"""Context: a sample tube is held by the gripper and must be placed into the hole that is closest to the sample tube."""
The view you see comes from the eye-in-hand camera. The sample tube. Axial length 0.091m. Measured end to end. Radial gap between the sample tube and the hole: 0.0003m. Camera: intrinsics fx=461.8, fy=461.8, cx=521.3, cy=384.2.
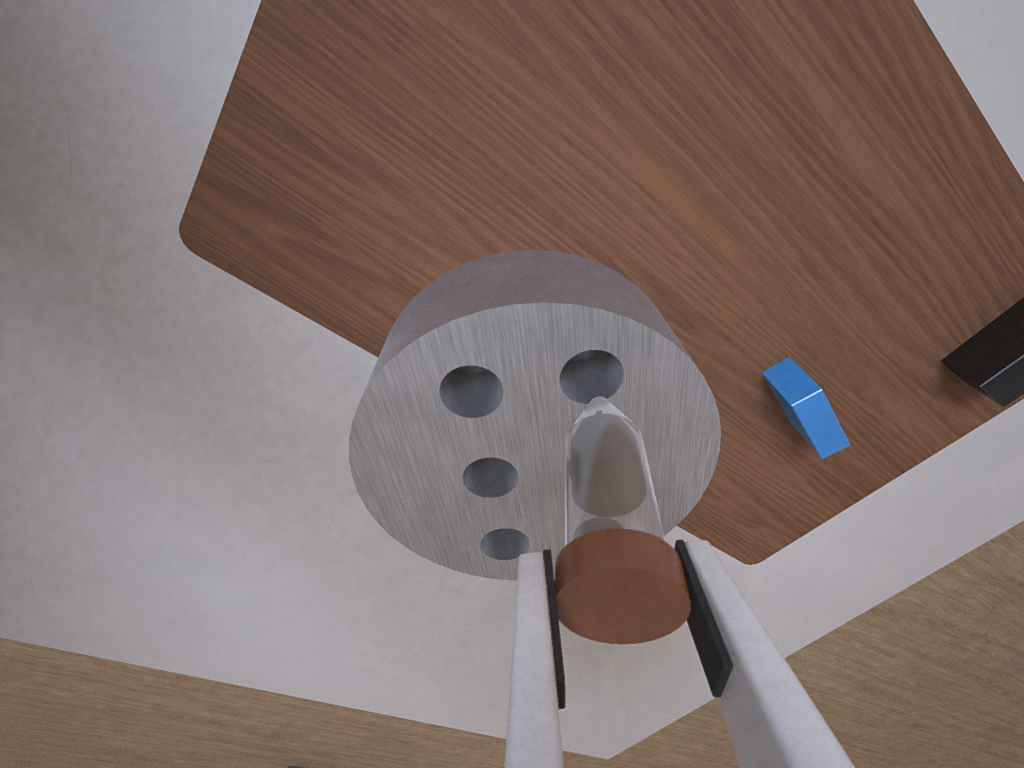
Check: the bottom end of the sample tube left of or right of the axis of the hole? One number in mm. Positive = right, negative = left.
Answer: 0
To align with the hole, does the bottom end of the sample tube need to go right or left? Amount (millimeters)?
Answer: 0 mm
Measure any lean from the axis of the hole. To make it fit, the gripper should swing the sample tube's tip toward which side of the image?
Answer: Left
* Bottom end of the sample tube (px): (599, 403)
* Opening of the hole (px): (591, 377)
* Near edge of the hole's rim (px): (583, 351)
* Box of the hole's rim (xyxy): [559, 349, 623, 403]
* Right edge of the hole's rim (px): (623, 368)
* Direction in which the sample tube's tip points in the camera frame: [0.08, -0.55, 0.83]
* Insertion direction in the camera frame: [-0.04, -0.55, 0.83]
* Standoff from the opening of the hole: 20 mm
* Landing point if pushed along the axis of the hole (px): (591, 377)
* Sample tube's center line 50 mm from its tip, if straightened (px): (626, 492)
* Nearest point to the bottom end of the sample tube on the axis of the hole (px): (599, 403)
